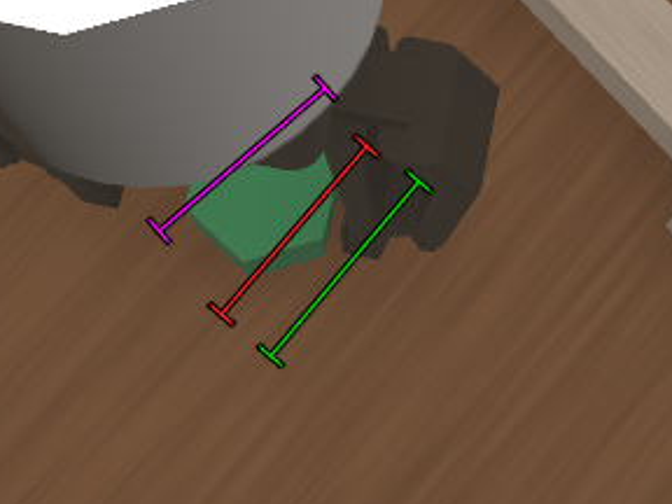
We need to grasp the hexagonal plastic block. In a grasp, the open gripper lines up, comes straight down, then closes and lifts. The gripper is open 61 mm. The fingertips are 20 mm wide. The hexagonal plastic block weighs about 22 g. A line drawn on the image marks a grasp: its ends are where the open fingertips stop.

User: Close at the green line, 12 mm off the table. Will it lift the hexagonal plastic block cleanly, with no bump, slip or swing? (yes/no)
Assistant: no
